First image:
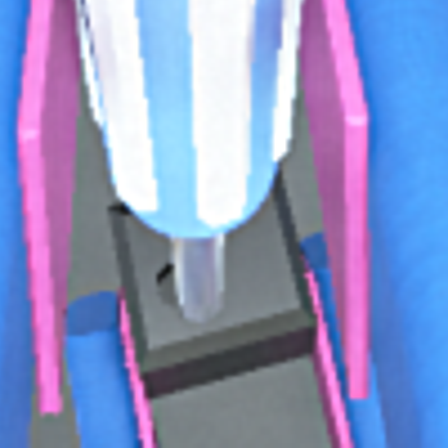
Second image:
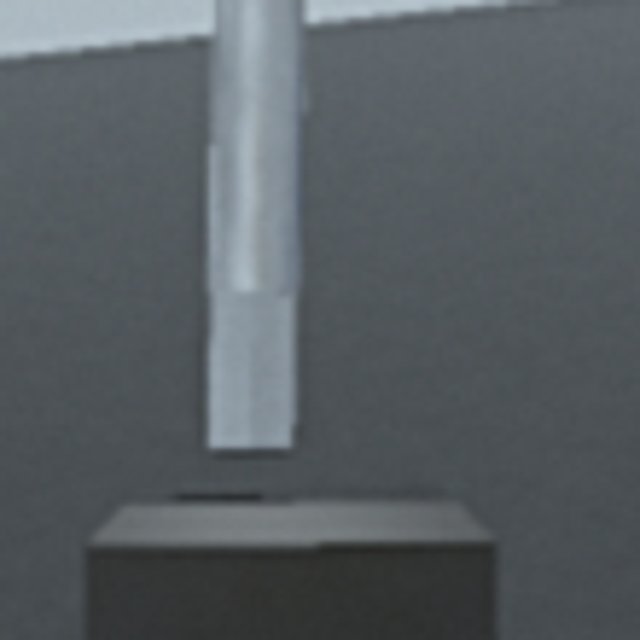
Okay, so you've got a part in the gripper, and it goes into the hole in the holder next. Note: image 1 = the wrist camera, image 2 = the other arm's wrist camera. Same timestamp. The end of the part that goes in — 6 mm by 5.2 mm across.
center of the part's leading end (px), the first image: [199, 299]
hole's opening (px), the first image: [179, 283]

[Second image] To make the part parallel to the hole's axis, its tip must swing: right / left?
right
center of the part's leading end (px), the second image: [250, 453]
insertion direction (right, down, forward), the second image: [0.01, 0.99, -0.14]
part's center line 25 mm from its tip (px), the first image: [197, 247]

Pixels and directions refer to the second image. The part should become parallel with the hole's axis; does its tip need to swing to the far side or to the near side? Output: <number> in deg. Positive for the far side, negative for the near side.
3

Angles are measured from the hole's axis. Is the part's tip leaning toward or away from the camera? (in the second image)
It's leaning toward the camera.
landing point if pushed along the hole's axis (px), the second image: [250, 500]

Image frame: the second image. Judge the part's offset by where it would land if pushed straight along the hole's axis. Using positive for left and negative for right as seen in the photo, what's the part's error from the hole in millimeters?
-2.1 mm

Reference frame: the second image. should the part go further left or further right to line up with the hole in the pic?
further left

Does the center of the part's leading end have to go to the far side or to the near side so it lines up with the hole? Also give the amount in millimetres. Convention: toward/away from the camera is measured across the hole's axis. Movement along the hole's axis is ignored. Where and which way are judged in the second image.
2.9 mm to the far side

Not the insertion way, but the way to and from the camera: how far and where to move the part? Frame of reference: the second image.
2.9 mm farther from the camera
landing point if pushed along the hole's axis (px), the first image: [200, 303]
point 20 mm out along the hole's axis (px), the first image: [173, 253]
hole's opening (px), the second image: [217, 497]
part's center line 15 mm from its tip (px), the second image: [255, 217]
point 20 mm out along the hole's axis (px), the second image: [215, 187]
